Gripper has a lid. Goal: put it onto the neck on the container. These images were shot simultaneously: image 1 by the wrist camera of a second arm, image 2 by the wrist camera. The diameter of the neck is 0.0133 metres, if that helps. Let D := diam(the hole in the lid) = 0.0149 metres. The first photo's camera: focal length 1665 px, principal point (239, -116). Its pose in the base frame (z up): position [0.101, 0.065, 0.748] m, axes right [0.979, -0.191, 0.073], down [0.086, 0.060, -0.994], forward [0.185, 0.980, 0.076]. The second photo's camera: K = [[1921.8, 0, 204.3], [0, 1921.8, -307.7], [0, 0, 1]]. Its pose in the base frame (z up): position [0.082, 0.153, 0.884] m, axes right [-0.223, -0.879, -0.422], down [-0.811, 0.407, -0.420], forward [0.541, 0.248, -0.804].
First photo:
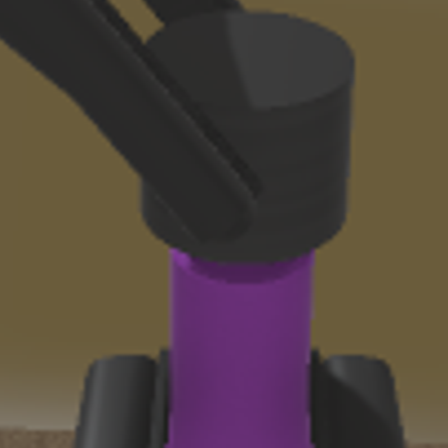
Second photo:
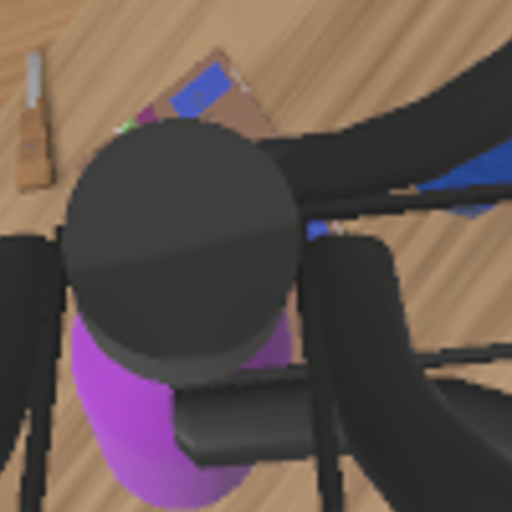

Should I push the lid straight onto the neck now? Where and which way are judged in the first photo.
Yes. It's lined up and straight, so push it straight on.
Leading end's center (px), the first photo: (243, 207)
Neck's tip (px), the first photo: (242, 244)
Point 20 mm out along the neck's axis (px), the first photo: (247, 50)
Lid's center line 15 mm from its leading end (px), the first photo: (247, 61)
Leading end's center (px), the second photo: (181, 270)
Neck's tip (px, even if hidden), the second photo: (181, 277)
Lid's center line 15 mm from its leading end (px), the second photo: (181, 237)
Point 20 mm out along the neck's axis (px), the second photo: (181, 235)
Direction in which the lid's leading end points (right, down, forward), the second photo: [-0.01, 0.44, 0.90]
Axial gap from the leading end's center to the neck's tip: 3.9 mm
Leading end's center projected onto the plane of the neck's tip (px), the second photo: (181, 277)
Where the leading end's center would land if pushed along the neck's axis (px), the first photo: (242, 244)
